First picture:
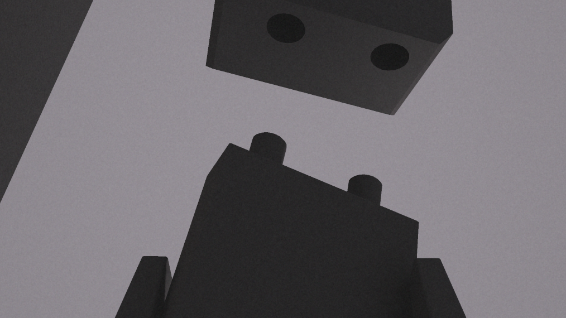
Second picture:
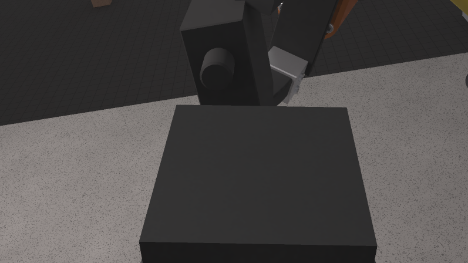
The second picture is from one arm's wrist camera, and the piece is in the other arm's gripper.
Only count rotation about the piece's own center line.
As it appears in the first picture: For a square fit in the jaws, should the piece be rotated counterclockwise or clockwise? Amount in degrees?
counterclockwise, 24.8 deg
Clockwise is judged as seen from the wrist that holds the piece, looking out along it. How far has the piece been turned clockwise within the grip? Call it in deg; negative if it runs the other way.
+24.8
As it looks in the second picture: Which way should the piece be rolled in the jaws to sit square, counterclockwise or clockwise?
clockwise
